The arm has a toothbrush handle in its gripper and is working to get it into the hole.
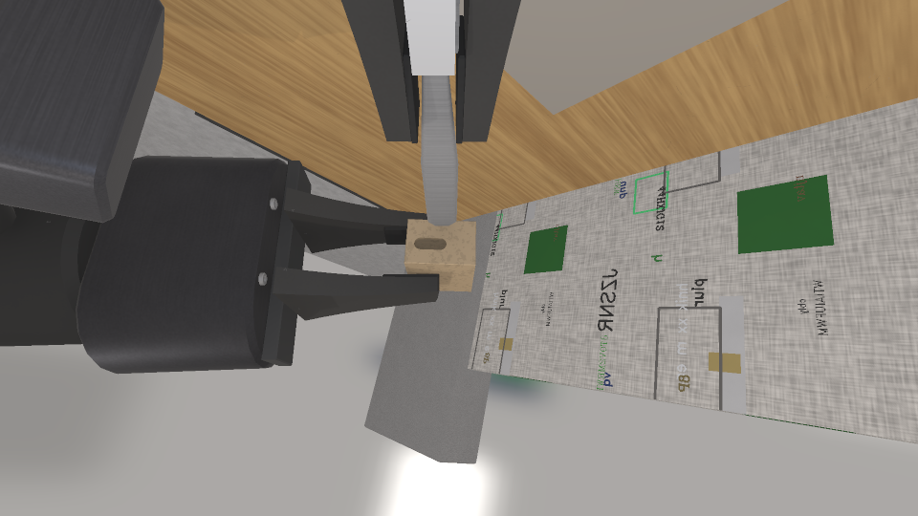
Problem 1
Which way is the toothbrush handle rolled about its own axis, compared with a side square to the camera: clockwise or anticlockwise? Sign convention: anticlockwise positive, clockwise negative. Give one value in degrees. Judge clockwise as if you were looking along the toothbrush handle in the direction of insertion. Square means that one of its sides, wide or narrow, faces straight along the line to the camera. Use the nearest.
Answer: -2.3
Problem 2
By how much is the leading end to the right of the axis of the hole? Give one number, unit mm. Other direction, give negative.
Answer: 5.9
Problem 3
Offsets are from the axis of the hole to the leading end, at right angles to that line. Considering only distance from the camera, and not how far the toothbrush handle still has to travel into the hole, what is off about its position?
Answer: It is too far from the camera
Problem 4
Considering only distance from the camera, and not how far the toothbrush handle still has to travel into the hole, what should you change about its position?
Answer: Move it closer to the camera
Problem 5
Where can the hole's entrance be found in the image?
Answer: [430, 243]
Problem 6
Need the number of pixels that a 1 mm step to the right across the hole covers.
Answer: 2.3
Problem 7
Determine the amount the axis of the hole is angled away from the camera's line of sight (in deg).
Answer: 24.4°
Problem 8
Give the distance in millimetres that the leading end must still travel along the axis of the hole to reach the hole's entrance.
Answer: 2.2 mm
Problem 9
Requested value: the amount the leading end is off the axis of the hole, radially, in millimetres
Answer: 10.1 mm
